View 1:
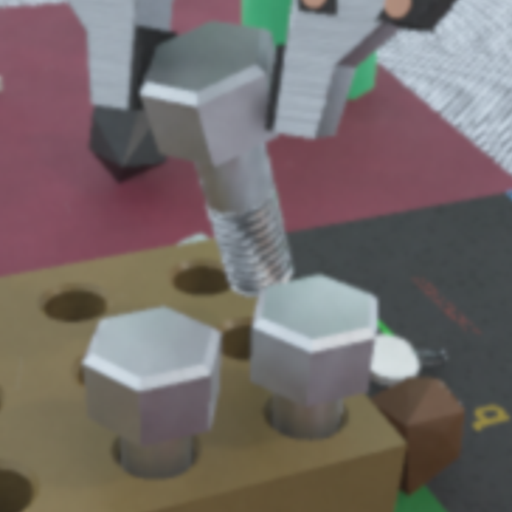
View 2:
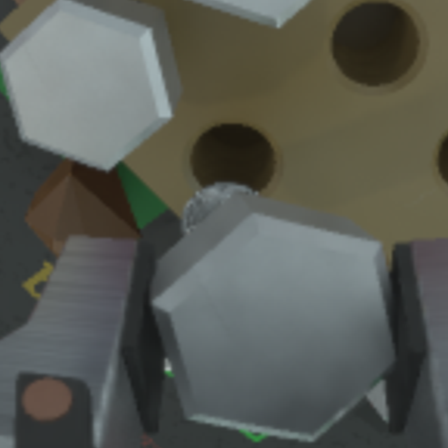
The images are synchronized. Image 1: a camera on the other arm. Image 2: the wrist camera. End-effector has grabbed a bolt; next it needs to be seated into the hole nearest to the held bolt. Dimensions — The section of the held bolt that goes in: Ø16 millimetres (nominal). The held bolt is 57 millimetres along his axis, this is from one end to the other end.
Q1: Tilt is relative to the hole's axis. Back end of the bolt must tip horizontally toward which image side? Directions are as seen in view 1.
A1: Right
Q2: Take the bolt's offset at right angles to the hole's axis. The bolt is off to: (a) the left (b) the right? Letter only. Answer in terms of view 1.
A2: b
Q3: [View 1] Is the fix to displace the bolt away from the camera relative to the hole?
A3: No
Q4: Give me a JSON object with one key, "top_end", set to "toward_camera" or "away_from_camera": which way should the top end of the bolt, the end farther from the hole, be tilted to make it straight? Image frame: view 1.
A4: {"top_end": "away_from_camera"}
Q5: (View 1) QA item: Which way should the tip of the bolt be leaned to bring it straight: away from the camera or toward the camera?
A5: The tip should be leaned 11.8° toward the camera.
